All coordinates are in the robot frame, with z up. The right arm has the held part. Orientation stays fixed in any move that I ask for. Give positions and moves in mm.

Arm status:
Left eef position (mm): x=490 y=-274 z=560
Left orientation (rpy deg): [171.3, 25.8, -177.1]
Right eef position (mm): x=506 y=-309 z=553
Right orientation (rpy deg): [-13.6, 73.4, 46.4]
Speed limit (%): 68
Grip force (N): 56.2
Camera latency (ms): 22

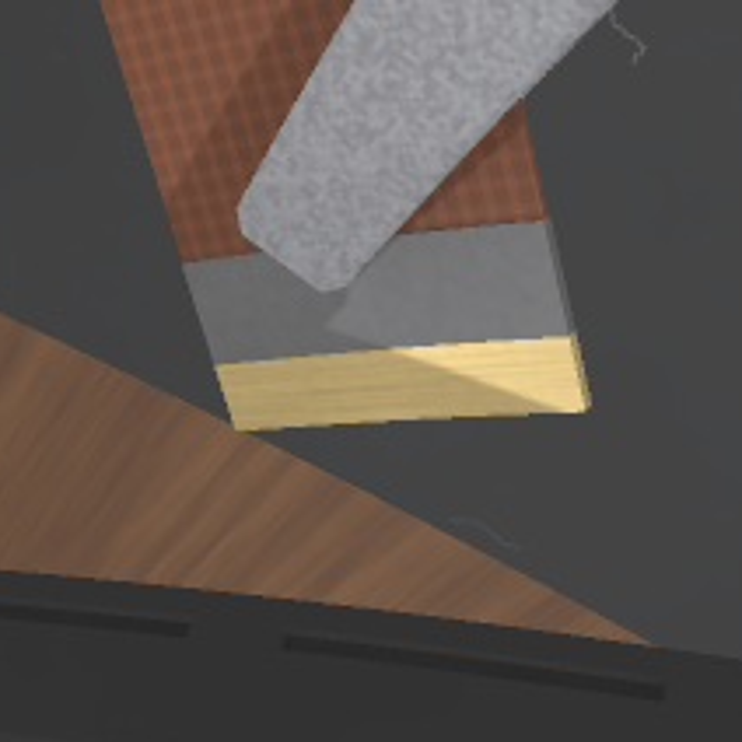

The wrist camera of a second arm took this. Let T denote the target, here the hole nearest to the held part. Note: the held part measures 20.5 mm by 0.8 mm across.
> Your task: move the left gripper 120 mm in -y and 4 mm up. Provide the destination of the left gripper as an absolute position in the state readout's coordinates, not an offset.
x=490 y=-394 z=564
